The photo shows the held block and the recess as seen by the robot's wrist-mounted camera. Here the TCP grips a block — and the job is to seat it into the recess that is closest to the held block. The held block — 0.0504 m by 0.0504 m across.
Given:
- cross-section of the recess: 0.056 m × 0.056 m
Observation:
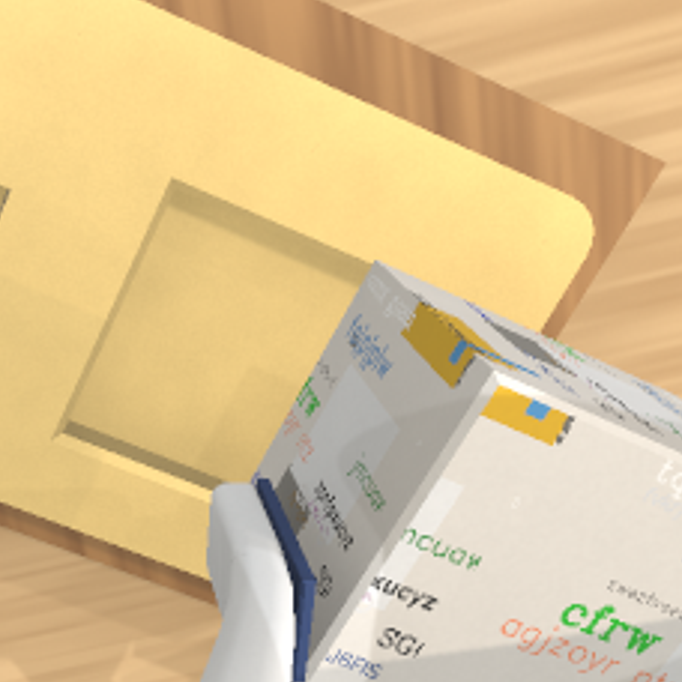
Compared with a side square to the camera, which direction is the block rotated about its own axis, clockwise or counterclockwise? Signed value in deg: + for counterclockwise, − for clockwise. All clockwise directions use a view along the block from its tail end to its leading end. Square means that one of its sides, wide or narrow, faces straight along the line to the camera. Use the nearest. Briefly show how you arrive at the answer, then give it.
Across its leading end, its midline runs from (352, 600) to (523, 332)
Square to the camera, that would run from (299, 562) to (577, 377)
So it's rolled about 27° counterclockwise
Final answer: 27

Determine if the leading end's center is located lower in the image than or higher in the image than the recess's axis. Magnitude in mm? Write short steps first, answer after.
Leading end at (433, 473), recess at (239, 369)
Gap along the axis ≈ 68.8 mm
Pushed straight in, it lands at (326, 337)
Its miss has a component of 31.9 px up in the image
Scale that way ≈ 4.65 px/mm
Offset = 31.9 / 4.65 = 6.9 mm
Final answer: Higher, 6.9 mm

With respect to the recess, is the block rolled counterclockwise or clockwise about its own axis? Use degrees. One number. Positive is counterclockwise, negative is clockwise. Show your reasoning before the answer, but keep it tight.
Across its leading end, its midline runs from (352, 600) to (523, 332)
Matched to the recess, that would run from (354, 601) to (521, 331)
So it's rolled about 1° clockwise
Final answer: -1

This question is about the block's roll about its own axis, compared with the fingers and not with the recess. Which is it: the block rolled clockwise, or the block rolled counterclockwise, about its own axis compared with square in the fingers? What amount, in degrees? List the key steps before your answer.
Across its leading end, its midline runs from (352, 600) to (523, 332)
Square in the fingers, that would run from (411, 611) to (457, 319)
So it's rolled about 23° clockwise
Final answer: Clockwise, 23°
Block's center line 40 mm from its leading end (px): (536, 611)
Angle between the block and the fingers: 1°
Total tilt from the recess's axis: 1°
